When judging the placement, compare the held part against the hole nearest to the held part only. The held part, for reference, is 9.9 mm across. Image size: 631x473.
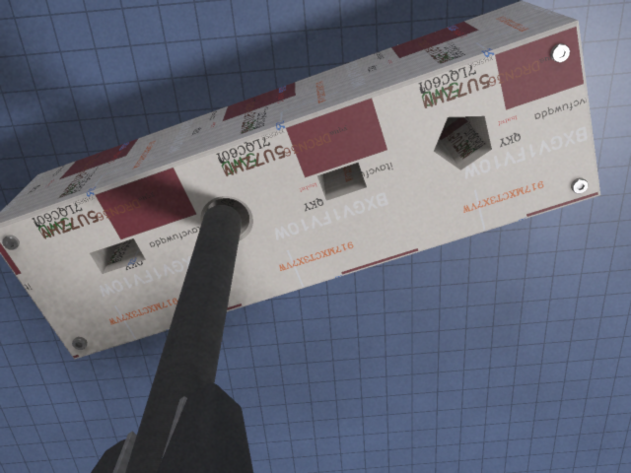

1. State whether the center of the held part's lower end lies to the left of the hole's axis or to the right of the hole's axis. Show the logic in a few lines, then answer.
Tip at [222, 222], hole at [226, 220]
Gap along the axis ≈ 3.3 mm
Pushed straight in, it lands at [223, 216]
Its miss has a component of 3.9 px to the left
Scale that way ≈ 3.87 px/mm
Offset = 3.9 / 3.87 = 1.0 mm
=> left

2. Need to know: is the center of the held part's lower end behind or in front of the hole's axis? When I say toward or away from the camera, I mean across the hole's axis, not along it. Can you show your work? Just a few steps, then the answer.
Tip at [222, 222], hole at [226, 220]
Gap along the axis ≈ 3.3 mm
Pushed straight in, it lands at [223, 216]
Its miss has a component of 2.6 px toward the viewer
Scale that way ≈ 3.41 px/mm
Offset = 2.6 / 3.41 = 0.8 mm
=> in front

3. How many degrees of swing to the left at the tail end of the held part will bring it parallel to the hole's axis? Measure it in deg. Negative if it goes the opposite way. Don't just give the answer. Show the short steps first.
Tip at [222, 222]
50 mm back along its center line: [192, 346]
If it were straight, that would be at [192, 346]
The difference has a component of 0.0 px to the right
At about 5.59 px/mm, that's 0.0 / 5.59 = 0.0 mm
Its tail end leans asin(0.0 / 50) = 0° that way
=> 0
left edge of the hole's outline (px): [204, 214]
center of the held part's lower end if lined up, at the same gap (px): [225, 225]
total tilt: 0°
